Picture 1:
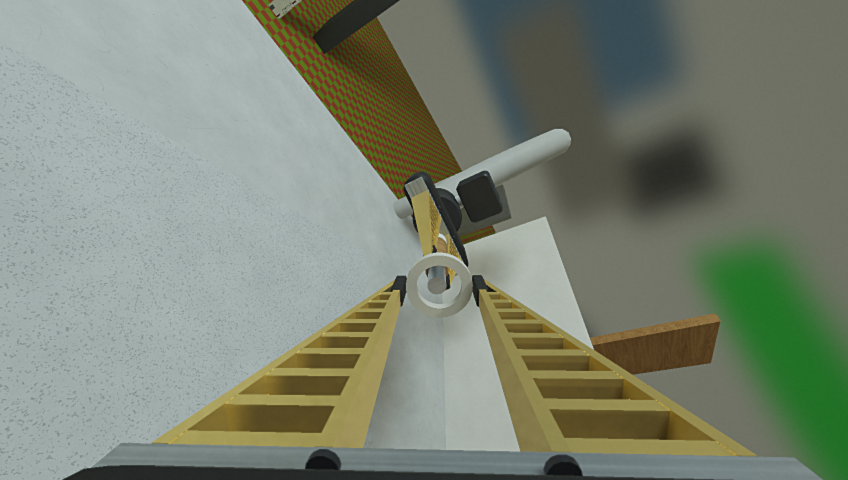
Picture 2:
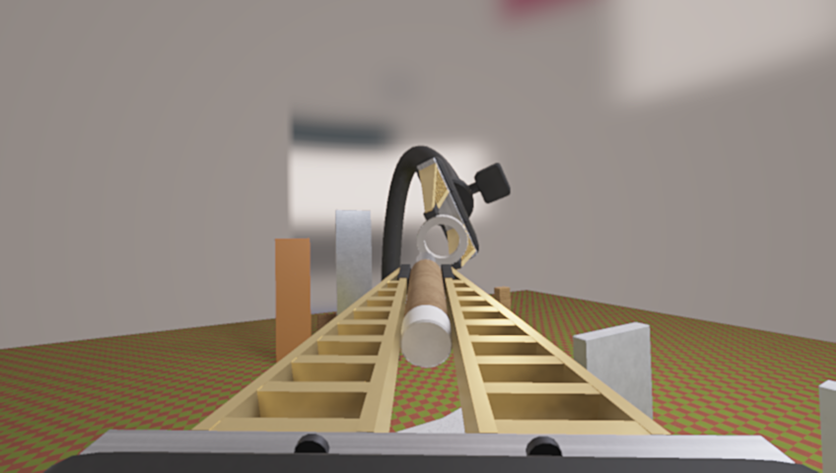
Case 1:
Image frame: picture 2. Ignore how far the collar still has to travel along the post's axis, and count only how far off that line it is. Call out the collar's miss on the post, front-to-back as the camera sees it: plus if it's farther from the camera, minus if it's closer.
-5.2 mm

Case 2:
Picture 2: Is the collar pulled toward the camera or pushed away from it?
pulled

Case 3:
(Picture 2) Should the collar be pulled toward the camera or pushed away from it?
pushed

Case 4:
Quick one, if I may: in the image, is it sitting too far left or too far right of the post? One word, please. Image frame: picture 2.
right
